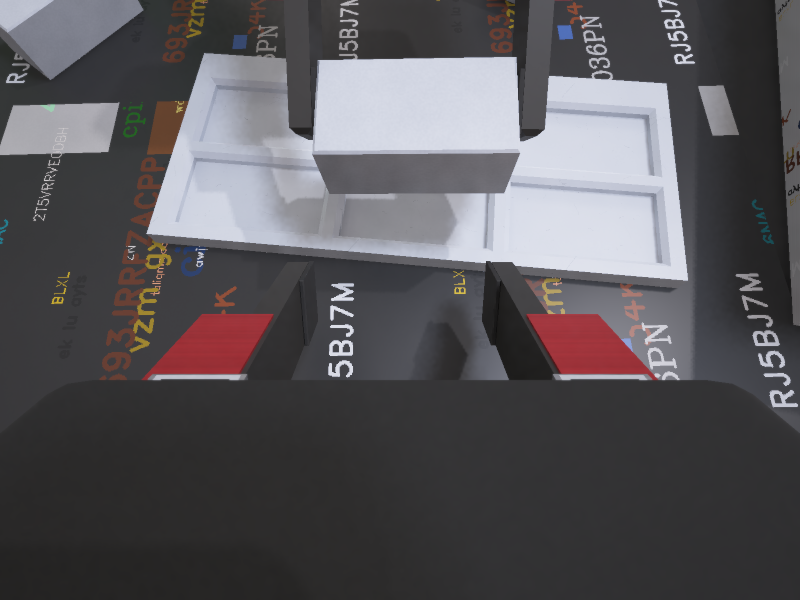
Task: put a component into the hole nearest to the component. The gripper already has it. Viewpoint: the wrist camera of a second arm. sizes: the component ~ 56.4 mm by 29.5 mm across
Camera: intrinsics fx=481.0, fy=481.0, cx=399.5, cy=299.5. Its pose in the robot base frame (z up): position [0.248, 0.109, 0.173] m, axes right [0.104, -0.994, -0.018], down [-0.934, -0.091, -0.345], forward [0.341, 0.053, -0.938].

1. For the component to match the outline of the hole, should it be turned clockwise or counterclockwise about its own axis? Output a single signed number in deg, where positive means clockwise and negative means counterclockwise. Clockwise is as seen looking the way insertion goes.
5

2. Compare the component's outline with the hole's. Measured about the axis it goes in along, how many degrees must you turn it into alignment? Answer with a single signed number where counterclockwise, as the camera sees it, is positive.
-5 degrees
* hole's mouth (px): (415,205)
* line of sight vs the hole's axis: 31°

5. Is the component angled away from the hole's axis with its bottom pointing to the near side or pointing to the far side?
far side

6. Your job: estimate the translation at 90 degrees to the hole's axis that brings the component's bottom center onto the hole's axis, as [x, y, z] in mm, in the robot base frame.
[0.0, -0.2, 0.0]
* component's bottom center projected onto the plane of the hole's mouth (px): (415,205)
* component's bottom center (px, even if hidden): (416,152)

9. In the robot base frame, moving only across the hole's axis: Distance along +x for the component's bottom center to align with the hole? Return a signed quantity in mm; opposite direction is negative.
0

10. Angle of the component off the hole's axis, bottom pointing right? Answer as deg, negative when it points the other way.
1

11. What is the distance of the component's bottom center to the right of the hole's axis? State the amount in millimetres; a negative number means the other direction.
0

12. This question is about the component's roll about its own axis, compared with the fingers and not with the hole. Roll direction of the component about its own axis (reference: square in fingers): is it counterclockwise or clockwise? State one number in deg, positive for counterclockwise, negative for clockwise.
0

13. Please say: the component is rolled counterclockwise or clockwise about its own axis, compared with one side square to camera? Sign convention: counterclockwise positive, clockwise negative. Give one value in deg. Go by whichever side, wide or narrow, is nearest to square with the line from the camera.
-1
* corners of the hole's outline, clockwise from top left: (349,166), (490,177), (487,246), (337,233)

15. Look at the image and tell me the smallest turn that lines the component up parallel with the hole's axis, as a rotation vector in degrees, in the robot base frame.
[1, 8, 0]

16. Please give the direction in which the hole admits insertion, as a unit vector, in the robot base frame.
[0.00, 0.00, -1.00]
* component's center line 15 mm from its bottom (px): (416,127)
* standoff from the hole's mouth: 32 mm

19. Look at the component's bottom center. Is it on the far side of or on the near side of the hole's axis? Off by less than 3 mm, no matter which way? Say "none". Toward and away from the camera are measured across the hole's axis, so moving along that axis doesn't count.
none
